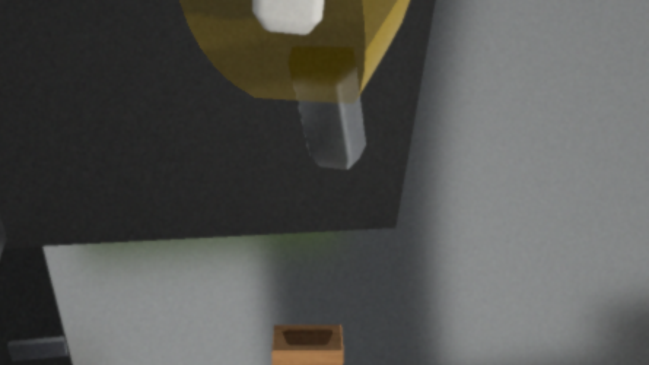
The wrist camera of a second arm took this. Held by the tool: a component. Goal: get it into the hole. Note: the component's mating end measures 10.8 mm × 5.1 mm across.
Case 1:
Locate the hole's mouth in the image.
(307, 337)
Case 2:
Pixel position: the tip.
(336, 161)
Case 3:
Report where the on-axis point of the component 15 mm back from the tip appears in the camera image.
(322, 84)
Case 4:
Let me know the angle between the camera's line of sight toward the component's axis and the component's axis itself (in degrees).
53.7
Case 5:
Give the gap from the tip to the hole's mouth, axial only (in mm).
41.3
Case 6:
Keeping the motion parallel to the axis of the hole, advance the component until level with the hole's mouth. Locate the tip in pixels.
(330, 336)
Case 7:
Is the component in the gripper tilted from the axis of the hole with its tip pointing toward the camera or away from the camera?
Away
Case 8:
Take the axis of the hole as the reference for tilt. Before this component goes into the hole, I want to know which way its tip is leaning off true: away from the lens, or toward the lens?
Away from the lens
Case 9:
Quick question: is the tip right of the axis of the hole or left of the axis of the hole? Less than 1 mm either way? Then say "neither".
Right
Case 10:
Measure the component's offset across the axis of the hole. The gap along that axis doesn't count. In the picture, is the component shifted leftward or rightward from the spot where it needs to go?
It's shifted rightward.
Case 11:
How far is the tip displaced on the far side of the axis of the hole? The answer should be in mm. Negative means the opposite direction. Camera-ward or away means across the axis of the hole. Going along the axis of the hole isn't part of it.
+0.5
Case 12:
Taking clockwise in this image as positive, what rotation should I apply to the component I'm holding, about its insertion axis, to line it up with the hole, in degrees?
-26.0°
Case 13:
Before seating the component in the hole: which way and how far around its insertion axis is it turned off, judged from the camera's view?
clockwise 26.0°
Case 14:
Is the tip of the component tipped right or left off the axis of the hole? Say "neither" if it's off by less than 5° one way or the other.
Right
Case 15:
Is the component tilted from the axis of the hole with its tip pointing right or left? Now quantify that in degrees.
11.2° right
